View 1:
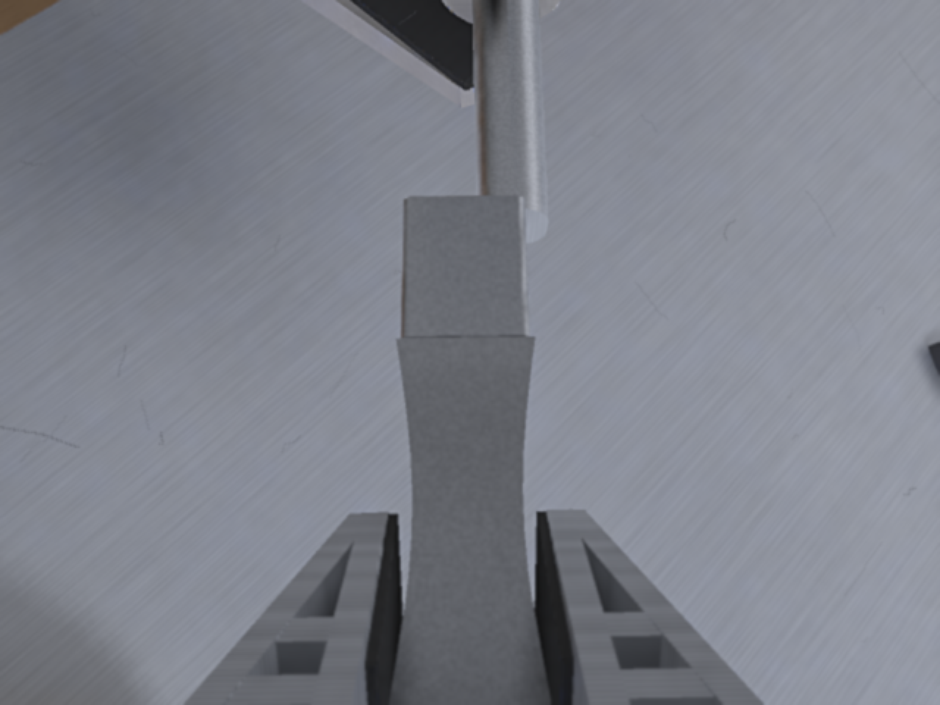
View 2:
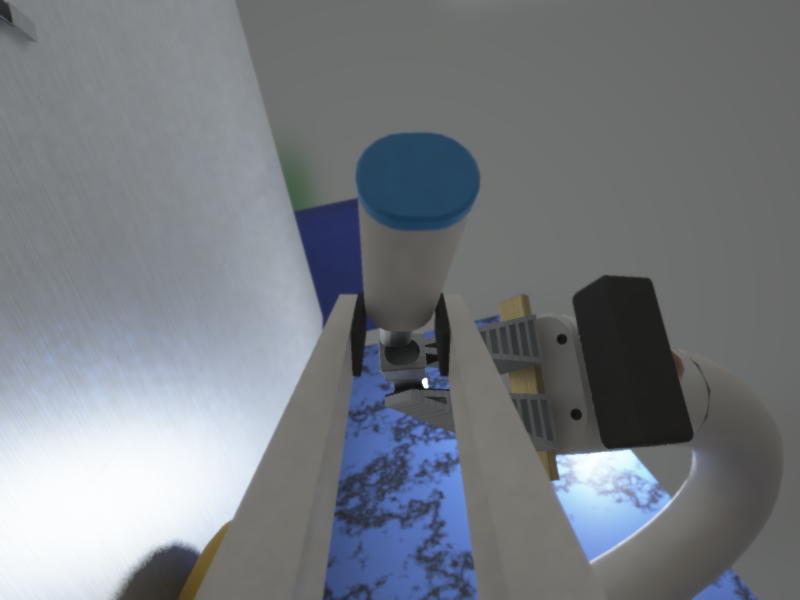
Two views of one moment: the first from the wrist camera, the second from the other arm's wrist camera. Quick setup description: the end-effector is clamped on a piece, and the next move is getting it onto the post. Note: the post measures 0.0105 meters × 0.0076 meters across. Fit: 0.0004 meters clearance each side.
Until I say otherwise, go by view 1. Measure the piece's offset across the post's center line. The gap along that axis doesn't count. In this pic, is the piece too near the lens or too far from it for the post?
Too near

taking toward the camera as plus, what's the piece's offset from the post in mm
+2.0 mm

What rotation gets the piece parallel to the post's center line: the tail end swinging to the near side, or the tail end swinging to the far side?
far side
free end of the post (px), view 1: (512, 227)
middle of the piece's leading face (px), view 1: (464, 231)
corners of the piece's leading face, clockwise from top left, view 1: (402, 194), (525, 193), (516, 262), (412, 263)
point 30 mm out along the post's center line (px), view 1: (521, 512)
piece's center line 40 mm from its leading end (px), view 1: (469, 636)
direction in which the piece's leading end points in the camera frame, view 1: [-0.01, -0.94, 0.34]
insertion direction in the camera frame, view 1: [-0.02, -0.97, 0.23]
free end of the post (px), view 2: (395, 335)
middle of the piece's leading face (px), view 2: (402, 351)
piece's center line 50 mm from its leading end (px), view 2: (410, 380)
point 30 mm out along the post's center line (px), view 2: (392, 357)
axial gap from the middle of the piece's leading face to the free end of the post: 1.0 mm
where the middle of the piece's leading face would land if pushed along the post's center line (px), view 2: (402, 350)
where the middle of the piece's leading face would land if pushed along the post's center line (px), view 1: (464, 222)

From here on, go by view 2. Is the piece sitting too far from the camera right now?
No

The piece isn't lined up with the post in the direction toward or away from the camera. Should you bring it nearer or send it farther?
Farther

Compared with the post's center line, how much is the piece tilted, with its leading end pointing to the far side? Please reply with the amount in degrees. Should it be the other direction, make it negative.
-1

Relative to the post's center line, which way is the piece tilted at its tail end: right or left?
right

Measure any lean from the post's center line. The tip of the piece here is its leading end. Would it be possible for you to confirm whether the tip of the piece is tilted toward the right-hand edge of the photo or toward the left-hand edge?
It is tilted toward the left-hand edge.
